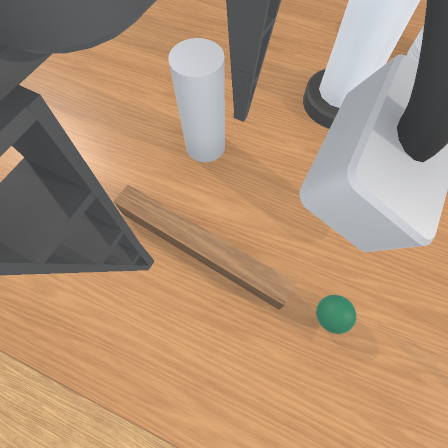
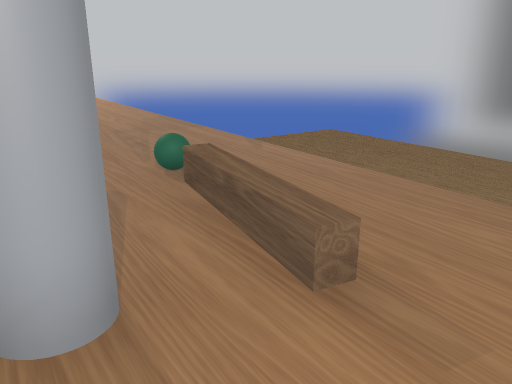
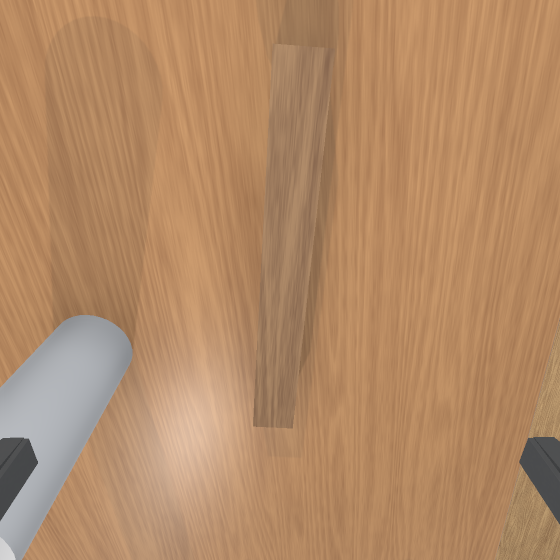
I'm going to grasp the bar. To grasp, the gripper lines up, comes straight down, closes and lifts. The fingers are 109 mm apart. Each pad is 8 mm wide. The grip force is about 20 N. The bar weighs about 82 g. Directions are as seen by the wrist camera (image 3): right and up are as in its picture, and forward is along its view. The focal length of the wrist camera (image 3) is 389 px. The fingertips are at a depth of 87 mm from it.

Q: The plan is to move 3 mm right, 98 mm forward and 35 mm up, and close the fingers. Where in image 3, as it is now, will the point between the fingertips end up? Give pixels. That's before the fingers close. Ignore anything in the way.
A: [285, 286]

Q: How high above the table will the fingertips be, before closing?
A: 33 mm

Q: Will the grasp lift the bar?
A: No
